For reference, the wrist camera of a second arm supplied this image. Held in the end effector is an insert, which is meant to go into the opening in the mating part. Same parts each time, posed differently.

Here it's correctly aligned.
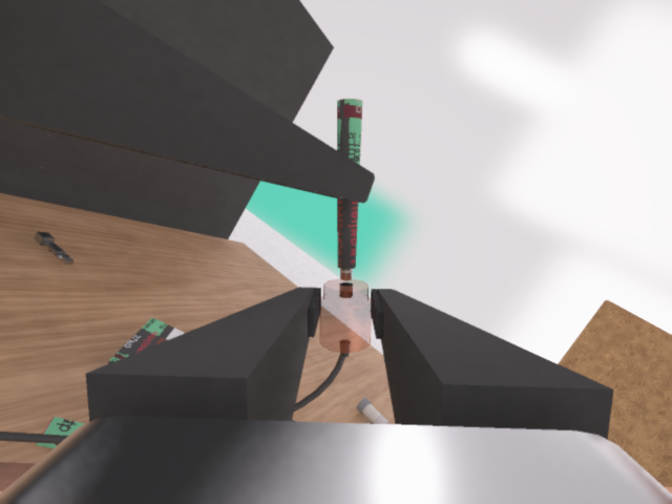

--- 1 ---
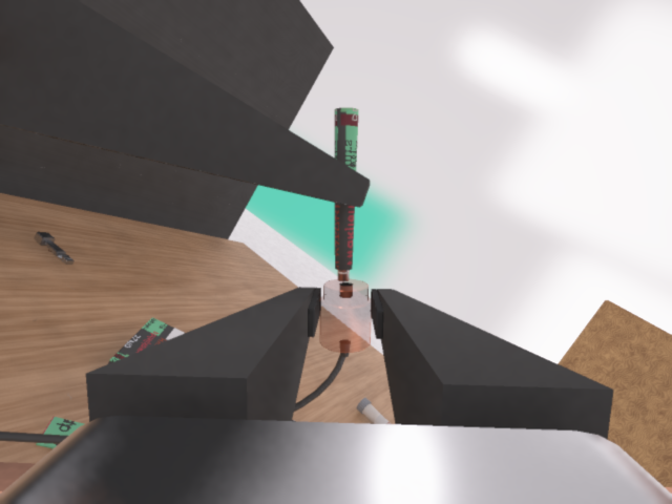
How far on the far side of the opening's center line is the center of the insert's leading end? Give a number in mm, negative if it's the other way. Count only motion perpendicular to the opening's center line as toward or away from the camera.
+5.6

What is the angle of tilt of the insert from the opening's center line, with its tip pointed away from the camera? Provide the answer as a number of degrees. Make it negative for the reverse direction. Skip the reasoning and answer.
0
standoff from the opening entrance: 0.2 mm

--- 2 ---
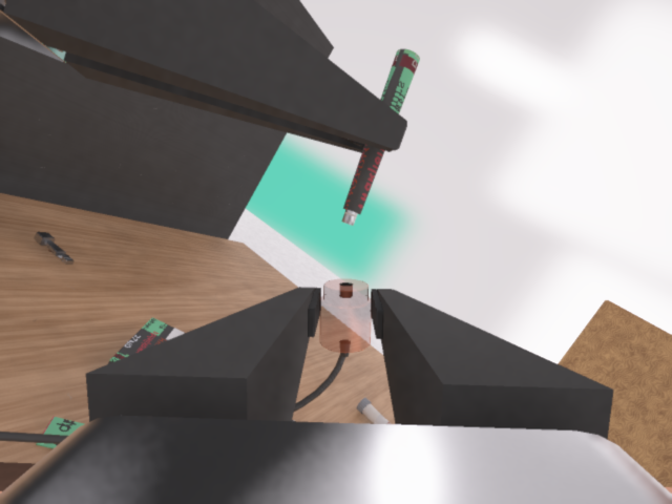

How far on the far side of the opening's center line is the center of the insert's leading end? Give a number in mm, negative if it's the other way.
-0.2

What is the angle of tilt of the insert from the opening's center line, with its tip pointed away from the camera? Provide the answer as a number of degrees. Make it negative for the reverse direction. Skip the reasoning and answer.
-8
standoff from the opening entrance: 24.3 mm

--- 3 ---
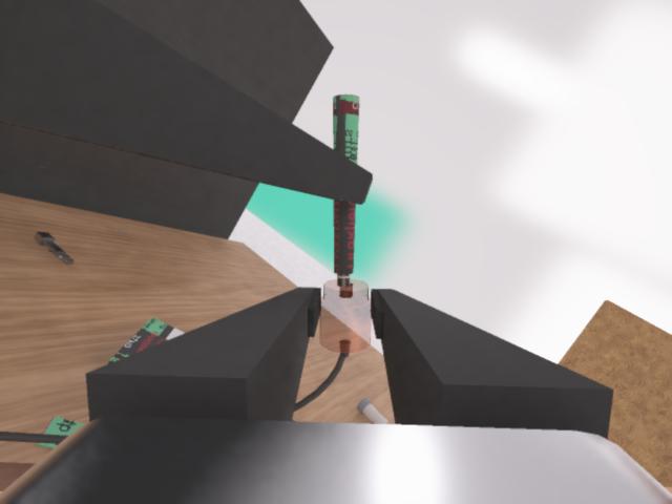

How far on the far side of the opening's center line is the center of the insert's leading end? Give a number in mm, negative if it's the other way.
-9.0

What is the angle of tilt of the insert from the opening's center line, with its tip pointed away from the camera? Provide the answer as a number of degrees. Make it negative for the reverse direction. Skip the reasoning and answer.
-3
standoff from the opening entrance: 2.1 mm

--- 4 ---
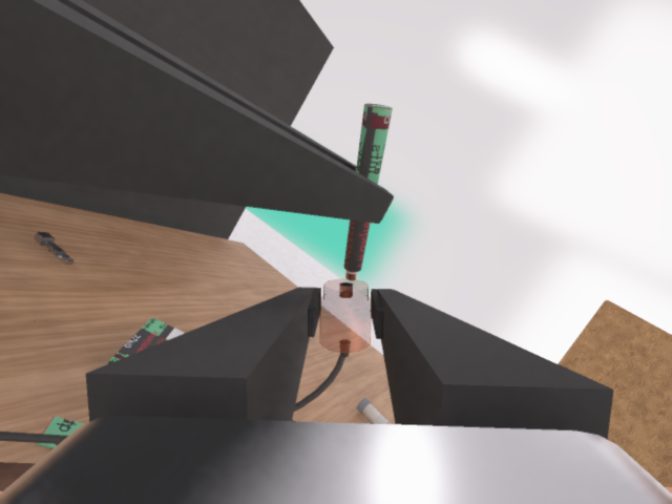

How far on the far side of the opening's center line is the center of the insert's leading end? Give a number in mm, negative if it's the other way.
+5.4

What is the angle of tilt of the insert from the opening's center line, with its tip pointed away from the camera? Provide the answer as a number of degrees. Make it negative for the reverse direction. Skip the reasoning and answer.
+18
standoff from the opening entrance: 1.4 mm

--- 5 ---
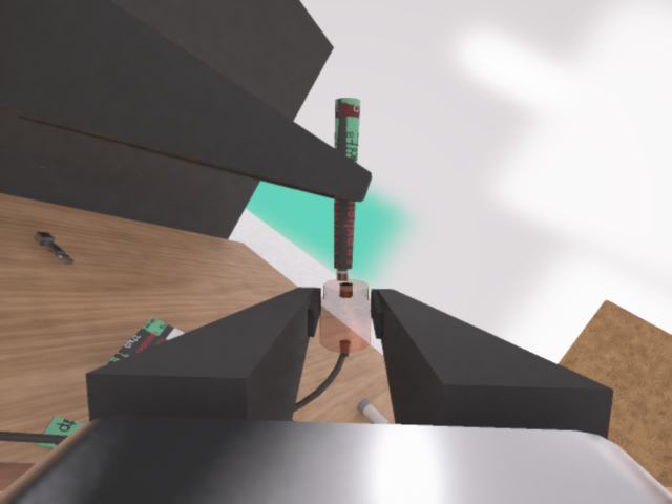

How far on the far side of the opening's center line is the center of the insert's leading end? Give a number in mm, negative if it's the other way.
-2.2

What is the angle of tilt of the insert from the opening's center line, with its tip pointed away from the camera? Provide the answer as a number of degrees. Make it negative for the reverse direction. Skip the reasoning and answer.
-2
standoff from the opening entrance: 2.3 mm

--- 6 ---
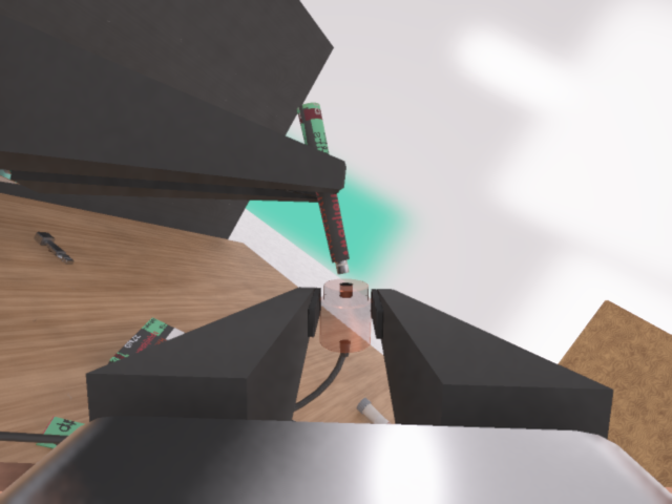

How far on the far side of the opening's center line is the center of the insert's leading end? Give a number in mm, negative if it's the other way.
0.0

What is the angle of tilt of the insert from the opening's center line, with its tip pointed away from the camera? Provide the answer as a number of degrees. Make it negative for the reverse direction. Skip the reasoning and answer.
-10
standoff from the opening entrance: 4.5 mm

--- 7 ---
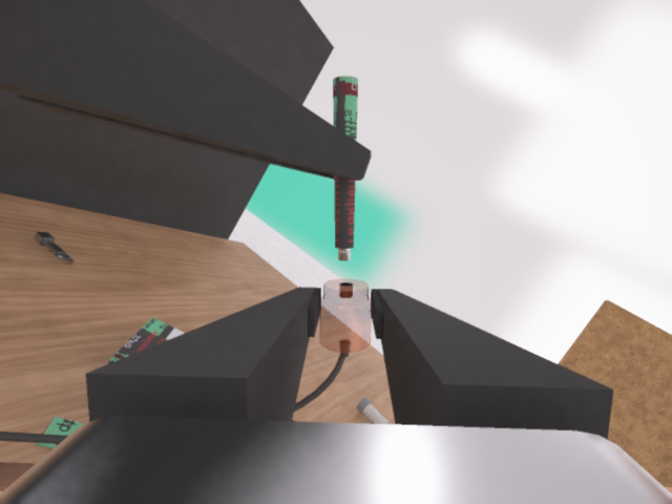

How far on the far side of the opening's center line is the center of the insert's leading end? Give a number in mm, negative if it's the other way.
-0.5

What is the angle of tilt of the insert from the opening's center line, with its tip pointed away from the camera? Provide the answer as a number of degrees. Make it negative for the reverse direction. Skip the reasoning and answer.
-2
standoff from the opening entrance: 10.0 mm
